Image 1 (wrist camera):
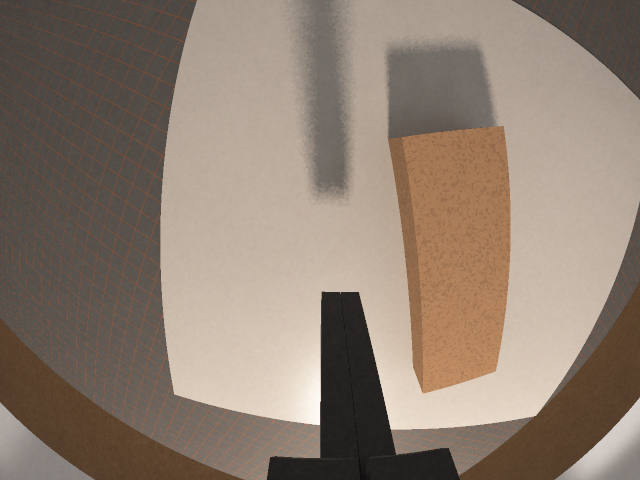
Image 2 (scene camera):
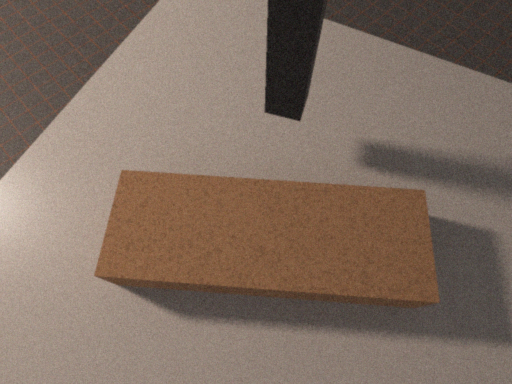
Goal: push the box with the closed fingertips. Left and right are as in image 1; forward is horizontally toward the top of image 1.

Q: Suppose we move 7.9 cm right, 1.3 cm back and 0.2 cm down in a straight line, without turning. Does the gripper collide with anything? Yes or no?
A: No
